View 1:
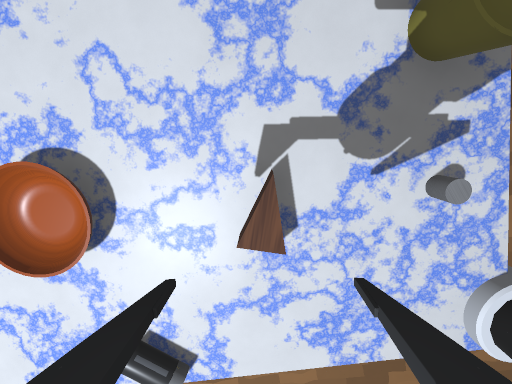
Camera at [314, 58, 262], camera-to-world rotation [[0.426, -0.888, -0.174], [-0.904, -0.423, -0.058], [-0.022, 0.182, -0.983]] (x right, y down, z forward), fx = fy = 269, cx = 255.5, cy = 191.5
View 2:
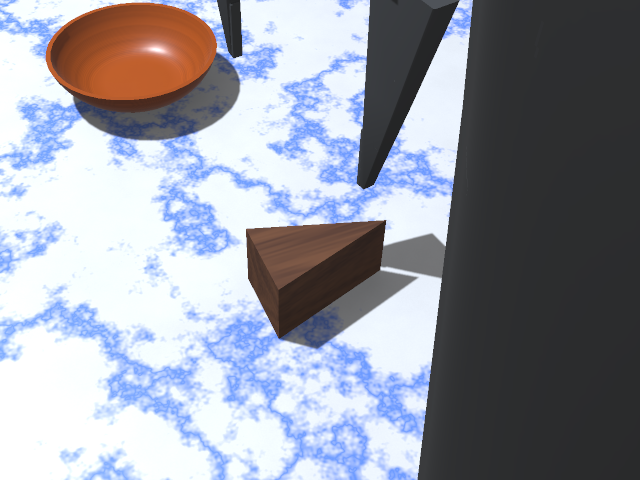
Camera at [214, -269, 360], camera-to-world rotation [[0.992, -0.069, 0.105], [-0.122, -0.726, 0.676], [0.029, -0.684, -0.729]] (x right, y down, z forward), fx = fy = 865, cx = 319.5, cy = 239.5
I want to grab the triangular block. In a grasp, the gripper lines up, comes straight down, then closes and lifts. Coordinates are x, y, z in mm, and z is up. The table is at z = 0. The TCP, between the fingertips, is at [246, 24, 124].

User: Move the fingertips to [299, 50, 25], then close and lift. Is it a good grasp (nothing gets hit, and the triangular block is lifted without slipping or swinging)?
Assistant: No.

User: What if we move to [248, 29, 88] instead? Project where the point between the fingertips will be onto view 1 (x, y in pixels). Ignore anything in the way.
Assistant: [258, 249]

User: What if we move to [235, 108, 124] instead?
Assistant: [117, 235]

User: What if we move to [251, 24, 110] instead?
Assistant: [267, 263]

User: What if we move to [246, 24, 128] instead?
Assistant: [264, 285]

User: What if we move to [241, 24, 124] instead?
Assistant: [260, 289]

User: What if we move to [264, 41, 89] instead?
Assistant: [253, 222]

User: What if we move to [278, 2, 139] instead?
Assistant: [334, 261]

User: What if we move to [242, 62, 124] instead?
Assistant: [200, 259]
